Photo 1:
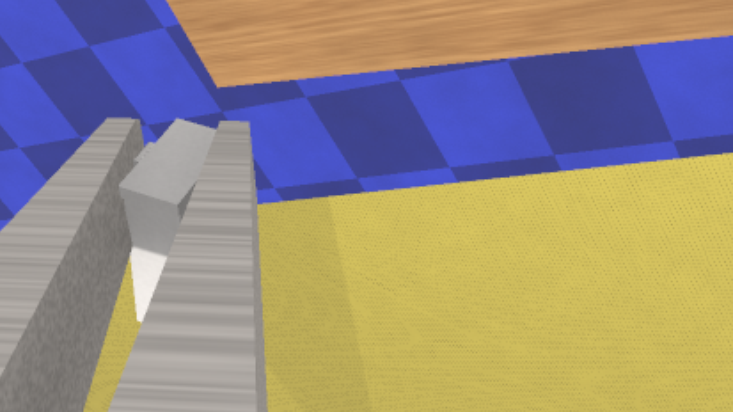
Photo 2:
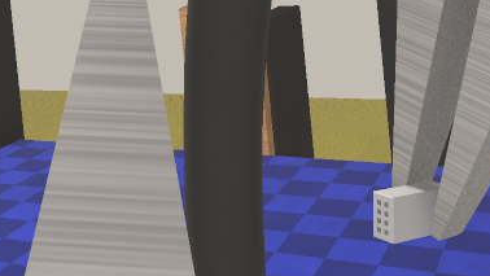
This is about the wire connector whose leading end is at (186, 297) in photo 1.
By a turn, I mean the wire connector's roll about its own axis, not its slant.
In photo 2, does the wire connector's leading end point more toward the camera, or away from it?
toward

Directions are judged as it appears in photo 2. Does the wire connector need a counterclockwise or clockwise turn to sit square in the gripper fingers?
clockwise
